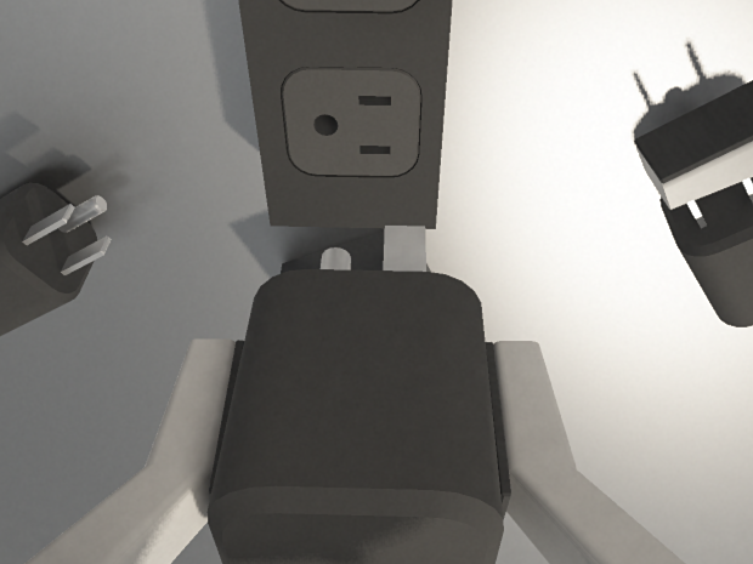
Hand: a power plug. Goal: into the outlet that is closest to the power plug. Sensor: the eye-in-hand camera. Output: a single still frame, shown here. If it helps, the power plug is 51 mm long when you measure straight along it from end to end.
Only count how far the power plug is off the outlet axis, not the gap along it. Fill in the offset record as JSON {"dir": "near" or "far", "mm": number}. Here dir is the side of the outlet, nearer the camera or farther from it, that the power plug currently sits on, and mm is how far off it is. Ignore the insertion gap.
{"dir": "near", "mm": 9}
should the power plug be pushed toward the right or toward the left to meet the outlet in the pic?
toward the left
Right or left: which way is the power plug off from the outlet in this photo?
It's off to the right.
